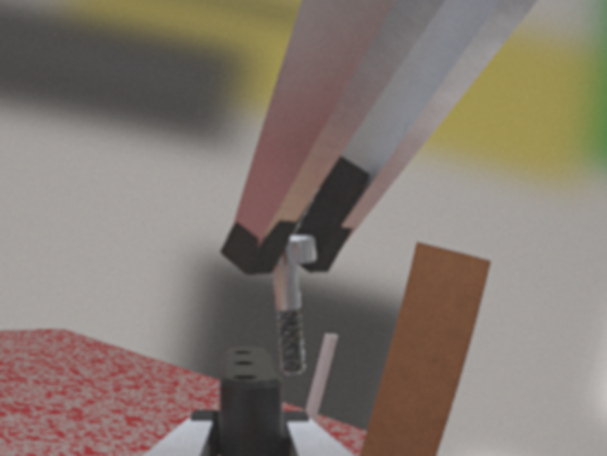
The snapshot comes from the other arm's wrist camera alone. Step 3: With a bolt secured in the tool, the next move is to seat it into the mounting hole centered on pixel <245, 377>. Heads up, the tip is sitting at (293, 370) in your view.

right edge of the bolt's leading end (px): (305, 369)
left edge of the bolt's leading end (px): (281, 371)
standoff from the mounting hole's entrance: 3.5 mm
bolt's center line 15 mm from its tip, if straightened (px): (293, 308)
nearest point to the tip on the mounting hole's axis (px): (245, 363)
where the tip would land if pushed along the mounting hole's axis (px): (292, 384)
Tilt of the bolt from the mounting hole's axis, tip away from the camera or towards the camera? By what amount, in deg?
7° away
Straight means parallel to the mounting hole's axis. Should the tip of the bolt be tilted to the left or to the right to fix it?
The tip should be tilted to the left.
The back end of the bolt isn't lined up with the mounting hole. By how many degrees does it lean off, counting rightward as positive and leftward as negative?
-5°
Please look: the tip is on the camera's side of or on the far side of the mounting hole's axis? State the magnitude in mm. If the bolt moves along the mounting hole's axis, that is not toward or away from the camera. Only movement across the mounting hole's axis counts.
Hard to tell from this view: somewhere between 15.0 mm to the camera's side and 4.0 mm to the camera's side. A closer look or another angle would help.
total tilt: 9°
